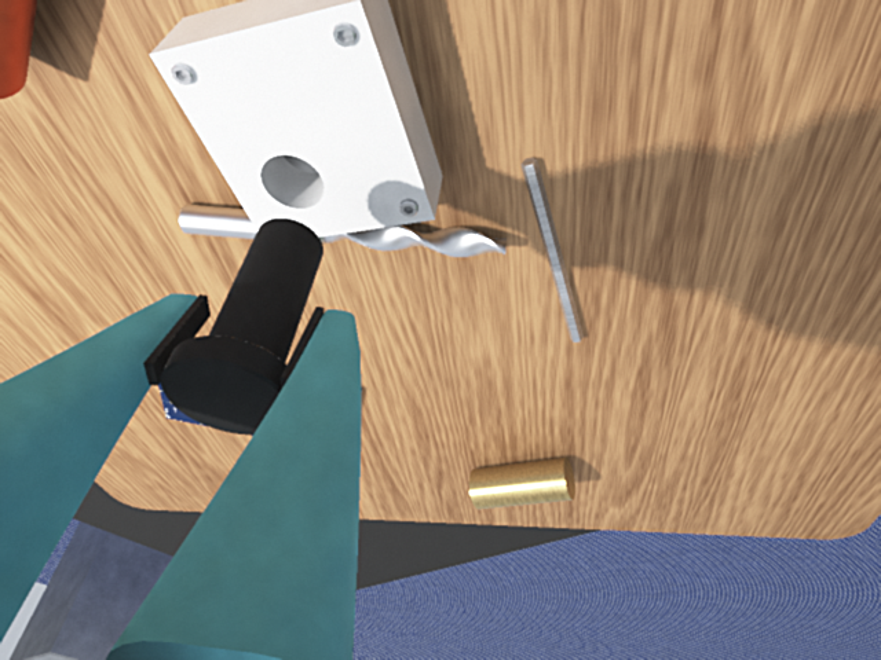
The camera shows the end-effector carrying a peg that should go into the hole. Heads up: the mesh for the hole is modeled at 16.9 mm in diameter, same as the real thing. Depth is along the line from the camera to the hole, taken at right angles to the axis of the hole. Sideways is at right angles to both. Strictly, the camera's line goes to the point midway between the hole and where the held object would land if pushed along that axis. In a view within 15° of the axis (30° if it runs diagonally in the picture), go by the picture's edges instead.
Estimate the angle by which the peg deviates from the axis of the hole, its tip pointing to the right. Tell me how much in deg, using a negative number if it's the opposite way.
0
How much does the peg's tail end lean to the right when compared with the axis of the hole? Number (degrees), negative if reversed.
0
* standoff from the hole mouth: 25 mm
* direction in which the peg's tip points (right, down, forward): [0.11, -0.75, 0.65]
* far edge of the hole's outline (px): [283, 205]
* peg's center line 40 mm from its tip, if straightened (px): [235, 379]
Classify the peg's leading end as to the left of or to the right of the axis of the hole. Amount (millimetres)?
right, 5 mm
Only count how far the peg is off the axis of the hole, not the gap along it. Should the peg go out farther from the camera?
Yes
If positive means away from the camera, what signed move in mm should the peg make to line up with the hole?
+6 mm
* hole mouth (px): [292, 182]
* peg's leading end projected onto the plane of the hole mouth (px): [318, 176]
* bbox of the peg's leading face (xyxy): [264, 218, 319, 261]
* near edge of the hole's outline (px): [302, 159]
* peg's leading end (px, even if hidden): [291, 240]
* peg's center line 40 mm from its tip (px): [235, 379]
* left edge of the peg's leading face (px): [265, 229]
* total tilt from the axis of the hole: 0°
